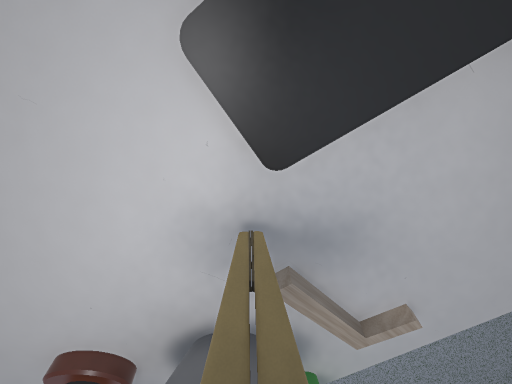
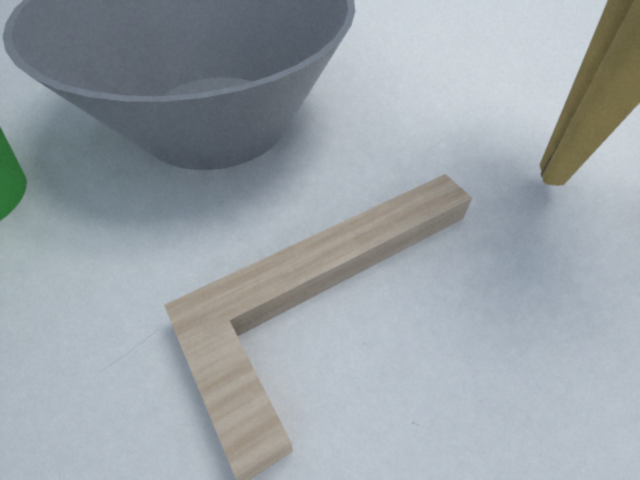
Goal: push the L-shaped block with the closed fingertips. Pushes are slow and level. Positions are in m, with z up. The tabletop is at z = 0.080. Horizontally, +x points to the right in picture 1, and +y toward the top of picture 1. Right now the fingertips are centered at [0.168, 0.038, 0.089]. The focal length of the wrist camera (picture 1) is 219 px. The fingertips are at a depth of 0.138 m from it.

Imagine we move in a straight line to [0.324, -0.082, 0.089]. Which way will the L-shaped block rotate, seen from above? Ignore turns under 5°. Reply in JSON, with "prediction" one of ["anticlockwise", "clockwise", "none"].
{"prediction": "clockwise"}

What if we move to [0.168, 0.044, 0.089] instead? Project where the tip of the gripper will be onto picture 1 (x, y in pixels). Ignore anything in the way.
[250, 229]

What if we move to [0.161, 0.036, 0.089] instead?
[239, 238]

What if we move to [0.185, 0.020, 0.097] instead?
[278, 264]
